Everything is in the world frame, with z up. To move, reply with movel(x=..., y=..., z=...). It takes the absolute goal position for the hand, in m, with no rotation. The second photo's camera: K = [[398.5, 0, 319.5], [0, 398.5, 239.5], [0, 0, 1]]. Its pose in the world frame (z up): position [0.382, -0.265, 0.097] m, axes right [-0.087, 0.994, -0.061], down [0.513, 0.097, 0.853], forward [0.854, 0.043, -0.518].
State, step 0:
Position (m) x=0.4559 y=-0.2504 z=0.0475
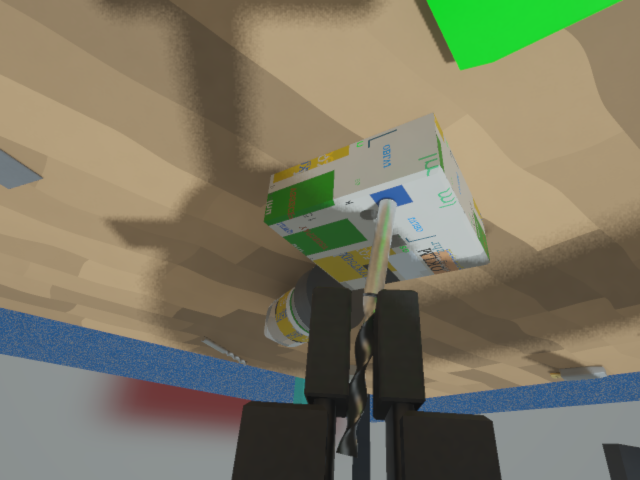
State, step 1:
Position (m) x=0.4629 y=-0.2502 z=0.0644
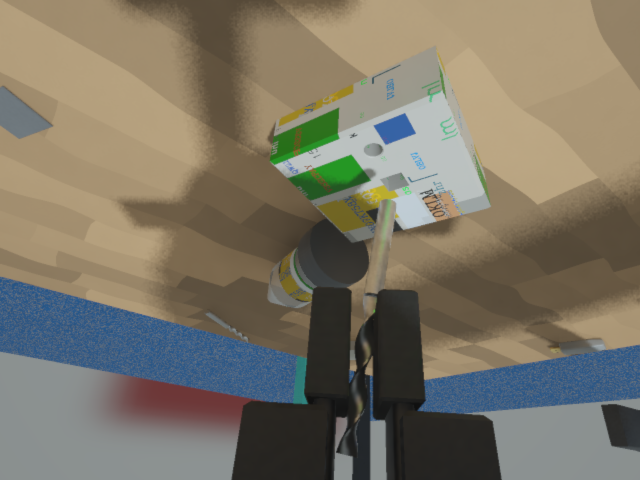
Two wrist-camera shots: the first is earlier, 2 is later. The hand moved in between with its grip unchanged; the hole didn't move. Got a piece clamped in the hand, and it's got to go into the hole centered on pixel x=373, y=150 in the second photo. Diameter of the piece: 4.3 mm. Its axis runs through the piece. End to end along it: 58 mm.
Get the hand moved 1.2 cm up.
movel(x=0.4629, y=-0.2502, z=0.0764)
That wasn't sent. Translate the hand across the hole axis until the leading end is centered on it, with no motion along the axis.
movel(x=0.4630, y=-0.2539, z=0.0644)
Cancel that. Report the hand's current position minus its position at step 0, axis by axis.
x=0.0070 y=0.0002 z=0.0169
